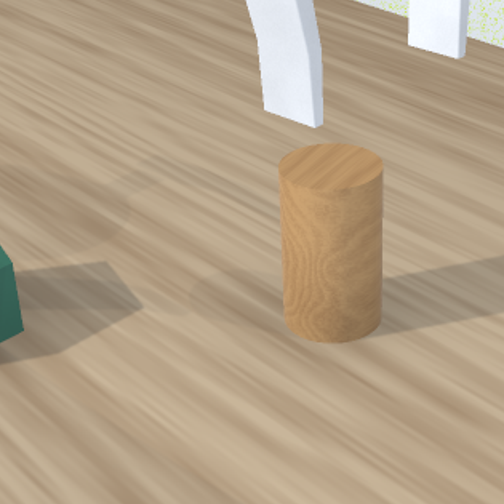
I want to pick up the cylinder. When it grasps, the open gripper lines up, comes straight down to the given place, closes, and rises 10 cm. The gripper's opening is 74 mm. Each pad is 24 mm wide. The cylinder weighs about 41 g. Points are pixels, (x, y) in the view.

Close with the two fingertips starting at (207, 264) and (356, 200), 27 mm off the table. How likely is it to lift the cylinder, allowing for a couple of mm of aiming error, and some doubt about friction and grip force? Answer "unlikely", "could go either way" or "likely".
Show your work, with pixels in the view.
Way in: clear.
The fingers overlap it by 37 mm from their tips.
They meet a corner or a slope.
That's too steep for friction to hold.
Answer: unlikely
